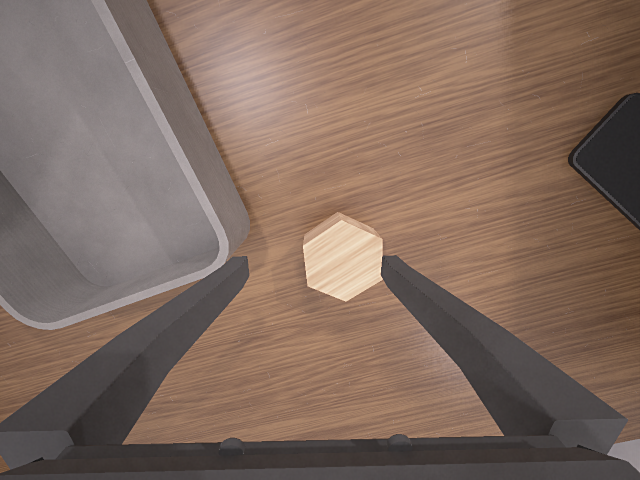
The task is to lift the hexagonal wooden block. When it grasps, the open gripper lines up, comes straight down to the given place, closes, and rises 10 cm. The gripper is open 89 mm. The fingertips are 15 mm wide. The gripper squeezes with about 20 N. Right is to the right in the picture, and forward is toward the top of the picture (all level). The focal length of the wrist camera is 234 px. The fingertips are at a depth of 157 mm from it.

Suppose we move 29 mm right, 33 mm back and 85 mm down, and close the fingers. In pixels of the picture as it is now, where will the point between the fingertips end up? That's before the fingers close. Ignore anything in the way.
[342, 259]

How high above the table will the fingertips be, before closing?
23 mm

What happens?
It's held firmly, and lifts cleanly.
